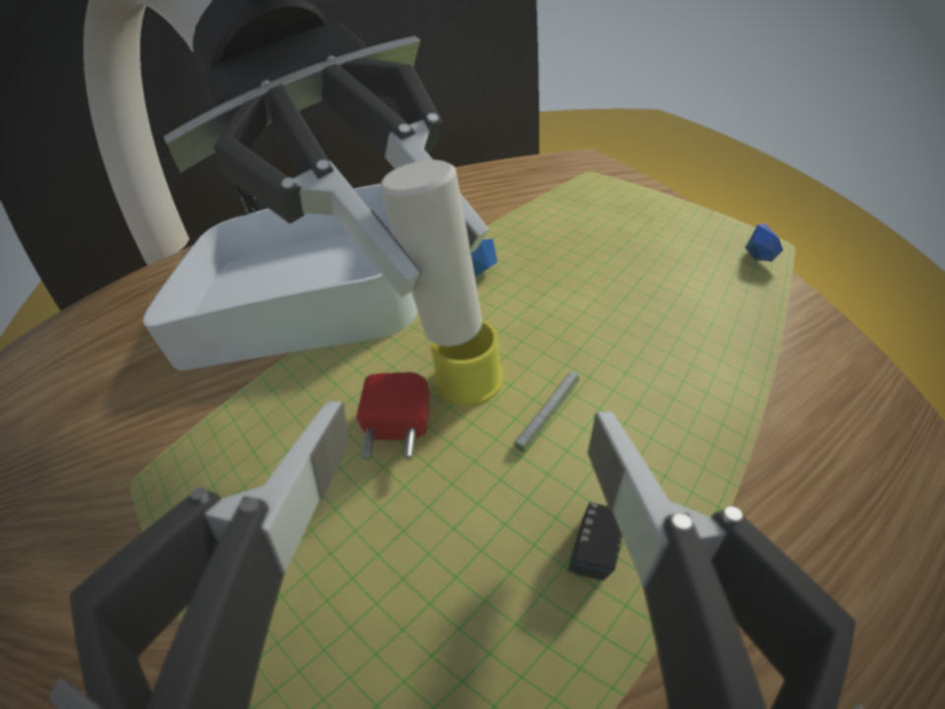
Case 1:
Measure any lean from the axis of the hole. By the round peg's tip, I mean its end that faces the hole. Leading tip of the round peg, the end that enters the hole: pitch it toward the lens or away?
Toward the lens
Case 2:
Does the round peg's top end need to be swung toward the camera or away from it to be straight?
The top end needs to be swung away from the camera.
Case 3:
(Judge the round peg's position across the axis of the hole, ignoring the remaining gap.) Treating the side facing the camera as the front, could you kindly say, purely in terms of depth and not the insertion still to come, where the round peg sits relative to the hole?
In front of it
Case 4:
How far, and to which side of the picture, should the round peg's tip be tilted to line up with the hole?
4° to the left
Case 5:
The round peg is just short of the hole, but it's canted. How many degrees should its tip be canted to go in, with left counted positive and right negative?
+4°
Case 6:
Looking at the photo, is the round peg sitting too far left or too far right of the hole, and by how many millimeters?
Too far left, 4.0 mm
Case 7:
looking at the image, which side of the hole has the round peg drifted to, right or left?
left
